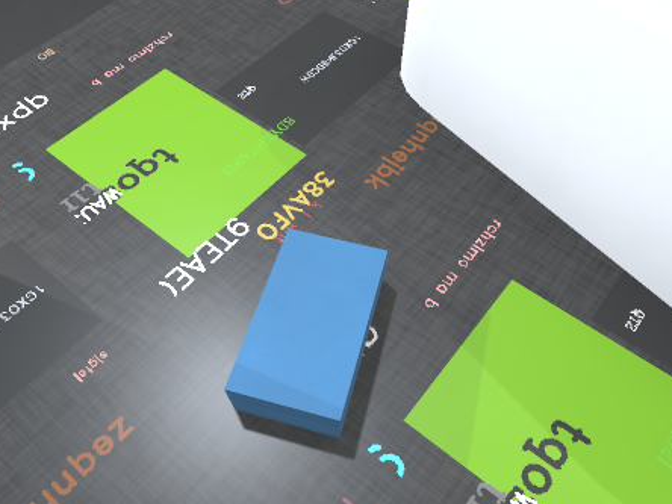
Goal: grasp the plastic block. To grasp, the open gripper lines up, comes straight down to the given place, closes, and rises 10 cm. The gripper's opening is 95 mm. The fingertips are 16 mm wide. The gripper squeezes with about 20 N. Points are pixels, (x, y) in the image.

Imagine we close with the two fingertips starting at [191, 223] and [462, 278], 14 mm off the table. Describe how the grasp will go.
It's held firmly, and lifts cleanly.
